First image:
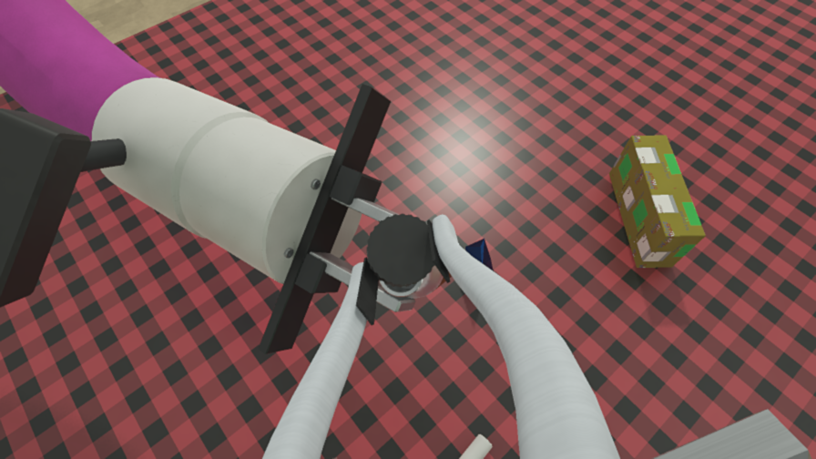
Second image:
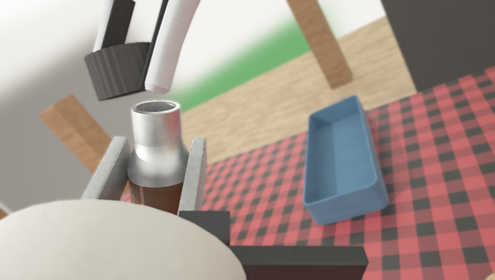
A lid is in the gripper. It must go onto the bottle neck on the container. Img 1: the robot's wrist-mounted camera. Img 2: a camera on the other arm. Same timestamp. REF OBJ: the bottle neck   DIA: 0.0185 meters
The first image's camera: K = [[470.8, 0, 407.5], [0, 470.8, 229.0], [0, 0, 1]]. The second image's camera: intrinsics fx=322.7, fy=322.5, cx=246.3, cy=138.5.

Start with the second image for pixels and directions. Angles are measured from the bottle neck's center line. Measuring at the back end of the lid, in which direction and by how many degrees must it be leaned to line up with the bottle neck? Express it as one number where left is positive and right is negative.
-12°

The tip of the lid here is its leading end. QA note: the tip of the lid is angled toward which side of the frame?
Right

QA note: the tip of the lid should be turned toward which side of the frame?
Left

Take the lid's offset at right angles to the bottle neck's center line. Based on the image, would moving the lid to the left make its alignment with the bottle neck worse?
Yes

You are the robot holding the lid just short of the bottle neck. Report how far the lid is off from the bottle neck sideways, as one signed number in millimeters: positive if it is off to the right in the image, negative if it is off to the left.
-8 mm

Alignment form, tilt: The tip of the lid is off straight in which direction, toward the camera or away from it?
The tip is off straight by 16° toward the camera.

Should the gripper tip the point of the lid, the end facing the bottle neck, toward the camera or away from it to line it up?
Away from it

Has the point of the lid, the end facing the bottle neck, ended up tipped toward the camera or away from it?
Toward the camera
